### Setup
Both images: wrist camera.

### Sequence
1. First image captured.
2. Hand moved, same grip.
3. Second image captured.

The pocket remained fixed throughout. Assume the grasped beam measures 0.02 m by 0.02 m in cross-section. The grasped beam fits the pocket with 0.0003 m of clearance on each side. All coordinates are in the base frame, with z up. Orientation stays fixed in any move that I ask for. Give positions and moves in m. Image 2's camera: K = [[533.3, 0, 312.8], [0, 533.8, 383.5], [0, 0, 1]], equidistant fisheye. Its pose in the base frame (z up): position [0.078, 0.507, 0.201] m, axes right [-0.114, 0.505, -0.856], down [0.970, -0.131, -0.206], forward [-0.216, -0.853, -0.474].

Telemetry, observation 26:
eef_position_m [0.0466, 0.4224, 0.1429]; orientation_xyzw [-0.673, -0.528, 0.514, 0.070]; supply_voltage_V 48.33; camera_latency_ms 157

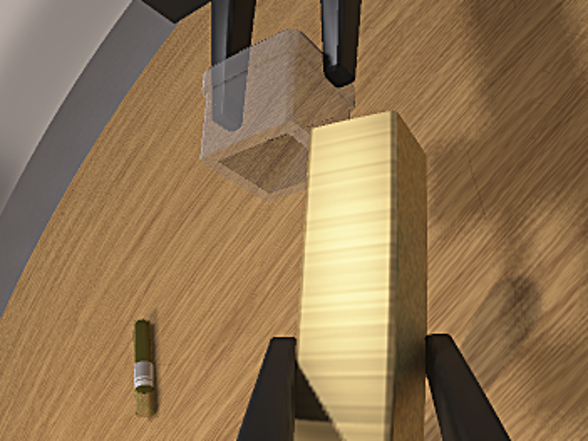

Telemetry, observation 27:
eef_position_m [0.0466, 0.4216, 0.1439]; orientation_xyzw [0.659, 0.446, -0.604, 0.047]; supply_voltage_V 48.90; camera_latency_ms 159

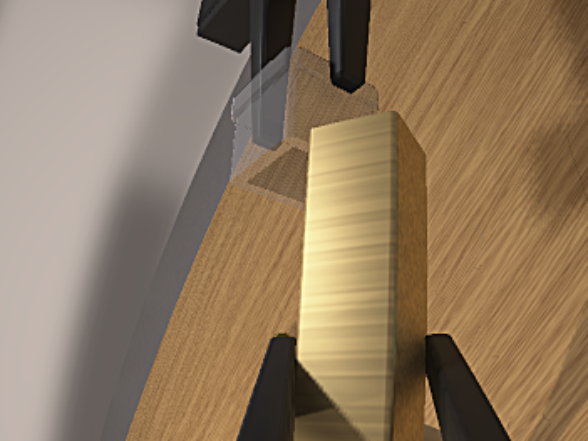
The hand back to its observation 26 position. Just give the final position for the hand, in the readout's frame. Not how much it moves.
[0.0466, 0.4224, 0.1429]
